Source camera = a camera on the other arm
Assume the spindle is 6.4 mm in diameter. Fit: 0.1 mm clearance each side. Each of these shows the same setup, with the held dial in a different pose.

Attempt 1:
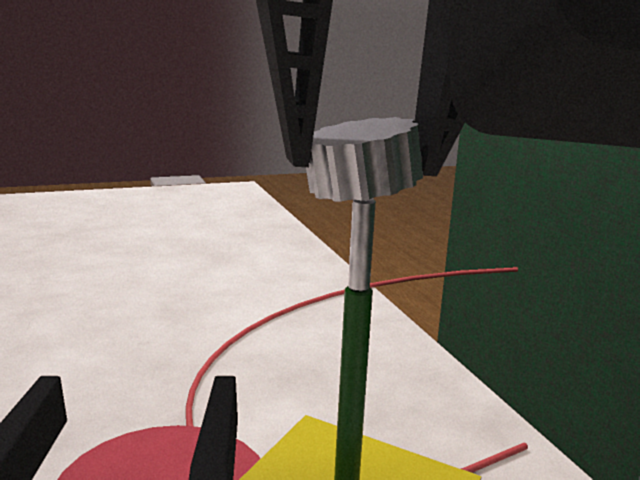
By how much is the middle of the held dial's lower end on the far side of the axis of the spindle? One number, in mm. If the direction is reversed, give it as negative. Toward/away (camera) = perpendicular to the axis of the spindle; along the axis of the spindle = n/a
-1.3
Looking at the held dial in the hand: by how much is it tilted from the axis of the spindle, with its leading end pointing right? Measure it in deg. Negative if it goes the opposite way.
+11
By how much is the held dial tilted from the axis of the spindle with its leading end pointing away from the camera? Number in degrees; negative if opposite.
+3
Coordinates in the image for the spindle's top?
(364, 198)

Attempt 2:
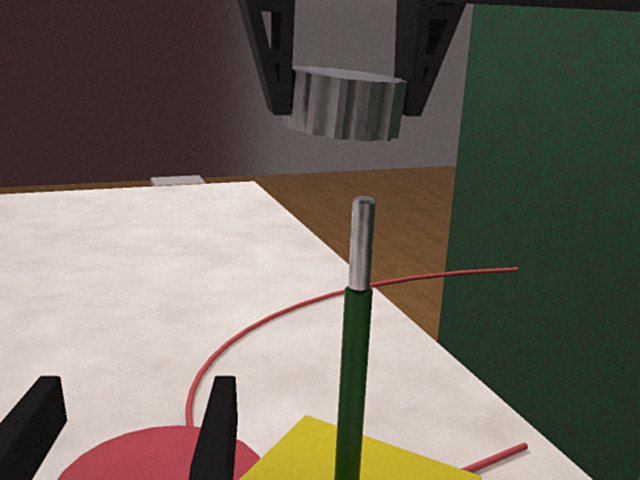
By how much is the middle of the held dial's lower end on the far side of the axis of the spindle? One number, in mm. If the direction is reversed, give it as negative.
-1.7
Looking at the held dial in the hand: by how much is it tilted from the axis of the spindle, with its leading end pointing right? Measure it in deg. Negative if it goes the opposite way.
-4
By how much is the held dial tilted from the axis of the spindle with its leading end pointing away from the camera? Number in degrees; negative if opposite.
0
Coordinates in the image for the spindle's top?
(364, 198)

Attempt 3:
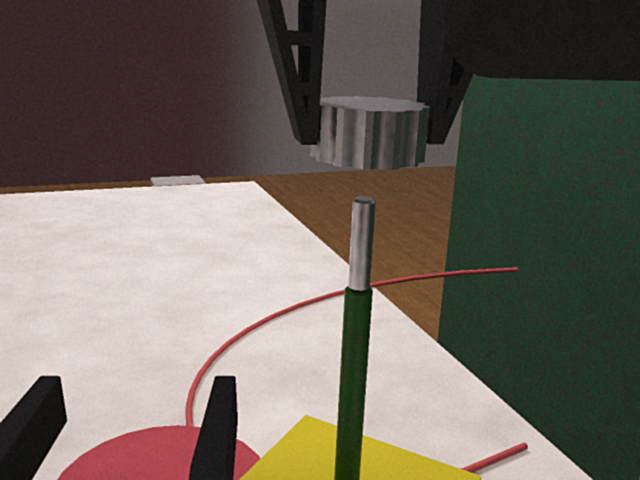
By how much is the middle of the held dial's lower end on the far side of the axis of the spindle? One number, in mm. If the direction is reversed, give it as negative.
0.0
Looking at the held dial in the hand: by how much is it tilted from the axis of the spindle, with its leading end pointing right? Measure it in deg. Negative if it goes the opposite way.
0
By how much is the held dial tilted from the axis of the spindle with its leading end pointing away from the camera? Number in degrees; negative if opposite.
0
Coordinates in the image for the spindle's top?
(364, 198)

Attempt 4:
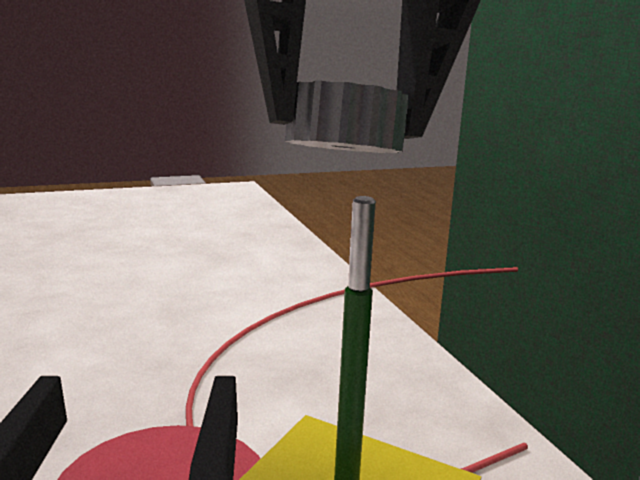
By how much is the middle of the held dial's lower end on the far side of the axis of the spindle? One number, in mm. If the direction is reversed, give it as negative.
-5.0
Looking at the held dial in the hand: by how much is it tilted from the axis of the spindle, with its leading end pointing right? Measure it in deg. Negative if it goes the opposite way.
-2
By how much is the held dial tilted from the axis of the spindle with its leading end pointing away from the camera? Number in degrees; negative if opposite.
-14
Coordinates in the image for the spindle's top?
(364, 198)
